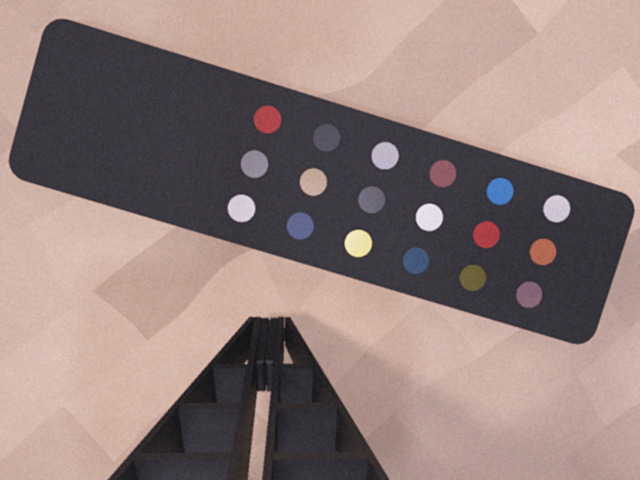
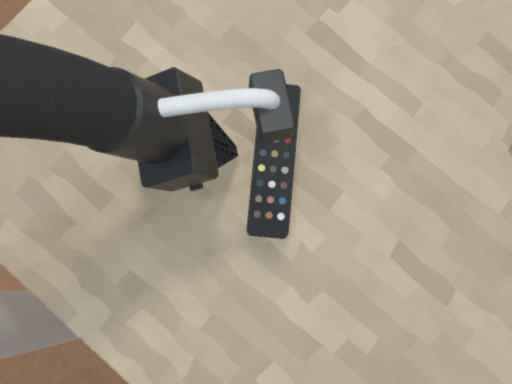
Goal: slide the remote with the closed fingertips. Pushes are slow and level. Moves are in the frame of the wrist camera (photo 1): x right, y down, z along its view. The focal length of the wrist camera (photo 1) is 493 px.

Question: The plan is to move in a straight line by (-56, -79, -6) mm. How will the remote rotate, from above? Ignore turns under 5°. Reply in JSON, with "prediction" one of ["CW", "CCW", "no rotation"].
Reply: {"prediction": "CW"}
